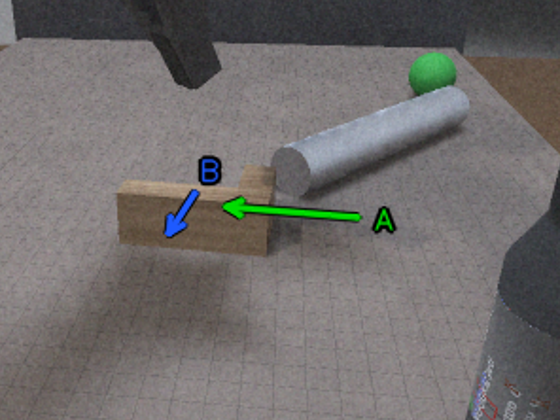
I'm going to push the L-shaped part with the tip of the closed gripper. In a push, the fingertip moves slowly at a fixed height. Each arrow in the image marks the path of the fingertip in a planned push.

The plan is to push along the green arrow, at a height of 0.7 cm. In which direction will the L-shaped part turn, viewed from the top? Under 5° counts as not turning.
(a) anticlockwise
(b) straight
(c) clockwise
a
